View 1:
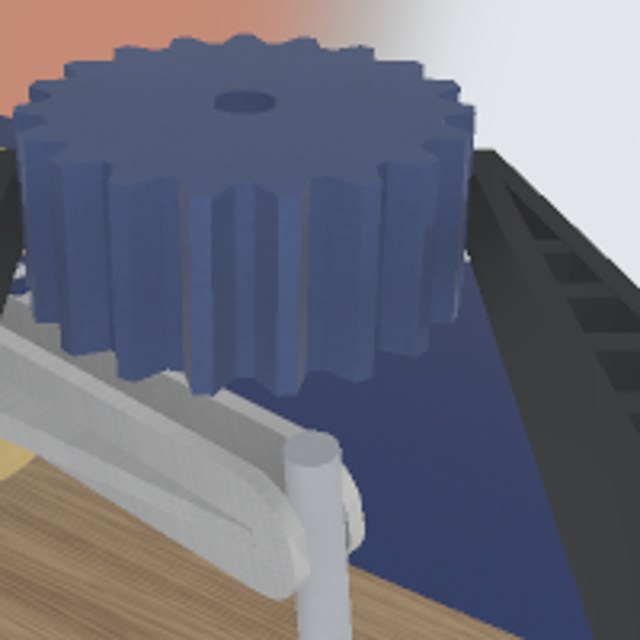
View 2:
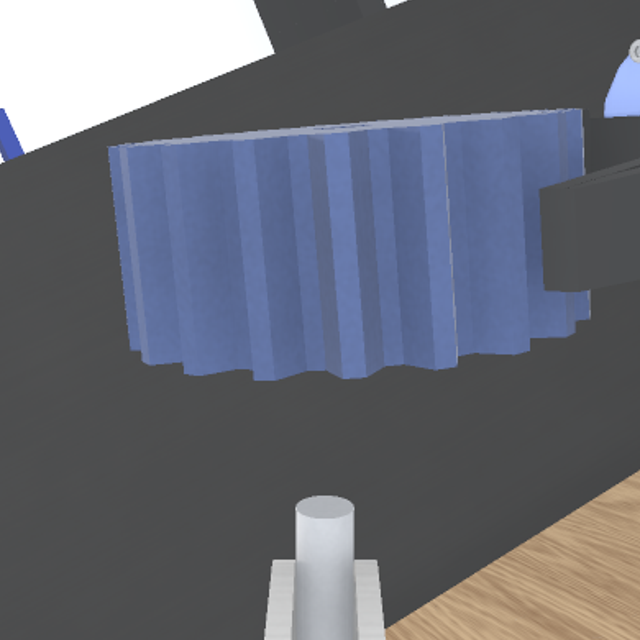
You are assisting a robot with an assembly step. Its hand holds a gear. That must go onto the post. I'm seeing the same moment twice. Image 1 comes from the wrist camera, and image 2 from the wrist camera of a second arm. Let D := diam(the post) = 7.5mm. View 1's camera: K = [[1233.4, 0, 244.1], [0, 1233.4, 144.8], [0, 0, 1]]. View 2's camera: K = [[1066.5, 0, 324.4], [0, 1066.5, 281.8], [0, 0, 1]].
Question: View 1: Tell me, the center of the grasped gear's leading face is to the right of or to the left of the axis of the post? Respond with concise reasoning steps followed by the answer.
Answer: Leading end at (244, 274), post at (311, 448)
Gap along the axis ≈ 25.8 mm
Pushed straight on, it lands at (260, 443)
Its miss has a component of 50.1 px left
Scale that way ≈ 7.57 px/mm
Offset = 50.1 / 7.57 = 6.6 mm
Answer: left

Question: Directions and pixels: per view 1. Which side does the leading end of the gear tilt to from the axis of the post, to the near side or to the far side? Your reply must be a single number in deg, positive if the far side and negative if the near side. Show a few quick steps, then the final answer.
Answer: Leading end at (244, 274)
20 mm back along its center line: (244, 125)
If it were straight, that would be at (230, 127)
The difference has a component of 1.5 px to the far side
At about 3.29 px/mm, that's 1.5 / 3.29 = 0.5 mm
Its back end leans asin(0.5 / 20) = 1° that way, so its leading end points to the near side
Answer: -1

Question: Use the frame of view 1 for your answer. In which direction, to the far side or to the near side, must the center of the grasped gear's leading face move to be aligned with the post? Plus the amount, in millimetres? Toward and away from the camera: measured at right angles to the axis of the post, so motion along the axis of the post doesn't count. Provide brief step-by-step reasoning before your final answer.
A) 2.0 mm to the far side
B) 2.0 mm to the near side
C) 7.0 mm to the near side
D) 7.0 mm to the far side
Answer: View 1: leading end at (244, 274), post at (311, 448)
View 2: leading end at (358, 321), post at (324, 506)
Let g be the gap along the axis, d the offset away from view 1's camera, and s the offset to the right in view 1
s ≈ -6.6 mm
In view 1 it looks 21.5 mm out along the axis: 0.79 g + 0.61 d + 0.02 s = 21.5
In view 2 it looks 21.5 mm out along the axis: 0.92 g - 0.3 d + 0.25 s = 21.5
Solving: g = 25.8 mm, d = 2.0 mm
Answer: B

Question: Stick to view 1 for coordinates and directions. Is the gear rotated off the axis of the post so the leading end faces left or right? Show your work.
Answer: Leading end at (244, 274)
20 mm back along its center line: (244, 125)
If it were straight, that would be at (230, 127)
The difference has a component of 14.1 px right
At about 8.47 px/mm, that's 14.1 / 8.47 = 1.7 mm
Its back end leans asin(1.7 / 20) = 5° that way, so its leading end points left
Answer: left
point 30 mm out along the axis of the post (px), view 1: (296, 248)
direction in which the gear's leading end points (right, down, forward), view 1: [0.00, 0.92, 0.38]
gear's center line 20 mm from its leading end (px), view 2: (345, 152)
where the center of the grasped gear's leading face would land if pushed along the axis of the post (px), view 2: (356, 525)

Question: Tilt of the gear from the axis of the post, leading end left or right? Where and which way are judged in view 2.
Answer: right
